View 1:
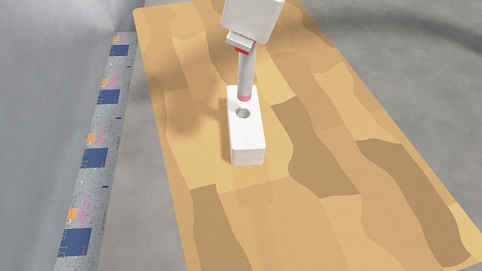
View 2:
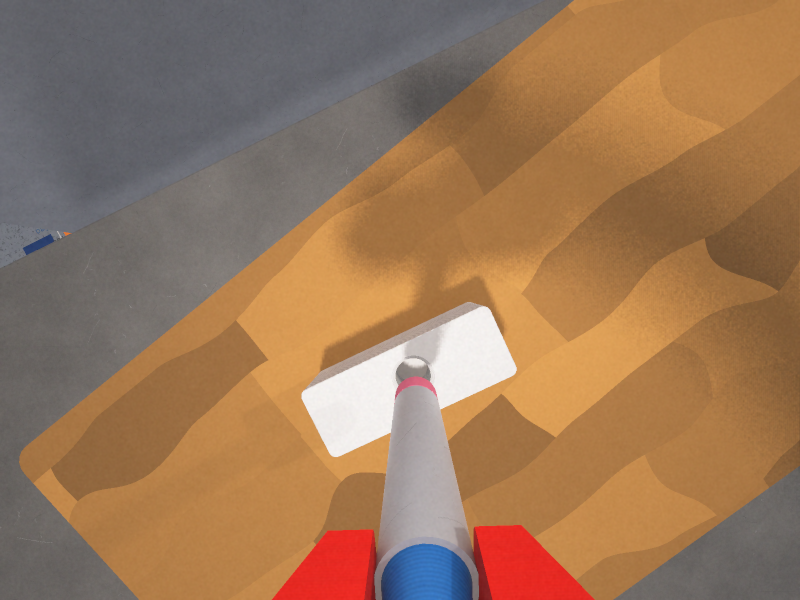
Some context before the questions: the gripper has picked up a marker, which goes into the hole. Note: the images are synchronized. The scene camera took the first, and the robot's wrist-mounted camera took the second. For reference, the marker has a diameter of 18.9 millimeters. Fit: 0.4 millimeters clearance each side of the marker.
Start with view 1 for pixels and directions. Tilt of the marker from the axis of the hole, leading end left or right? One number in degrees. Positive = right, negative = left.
-1
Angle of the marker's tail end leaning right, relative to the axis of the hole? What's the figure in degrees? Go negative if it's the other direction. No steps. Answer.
1
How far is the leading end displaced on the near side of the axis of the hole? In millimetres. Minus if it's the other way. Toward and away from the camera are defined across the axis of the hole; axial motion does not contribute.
0.0
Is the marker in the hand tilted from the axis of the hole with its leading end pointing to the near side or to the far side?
far side
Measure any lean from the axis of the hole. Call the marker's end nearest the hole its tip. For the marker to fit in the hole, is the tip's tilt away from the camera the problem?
Yes
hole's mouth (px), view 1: (243, 112)
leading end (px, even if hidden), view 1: (244, 97)
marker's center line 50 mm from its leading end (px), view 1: (246, 67)
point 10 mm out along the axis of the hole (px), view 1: (243, 107)
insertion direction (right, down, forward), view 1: [-0.04, 0.62, 0.78]
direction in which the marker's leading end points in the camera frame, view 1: [-0.05, 0.60, 0.80]
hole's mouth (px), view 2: (413, 376)
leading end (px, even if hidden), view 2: (415, 396)
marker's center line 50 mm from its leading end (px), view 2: (419, 461)
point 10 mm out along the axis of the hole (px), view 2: (414, 382)
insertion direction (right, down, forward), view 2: [0.00, -0.07, 1.00]
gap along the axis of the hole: 28.8 mm
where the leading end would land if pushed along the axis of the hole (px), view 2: (413, 376)
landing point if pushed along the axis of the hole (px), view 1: (243, 112)
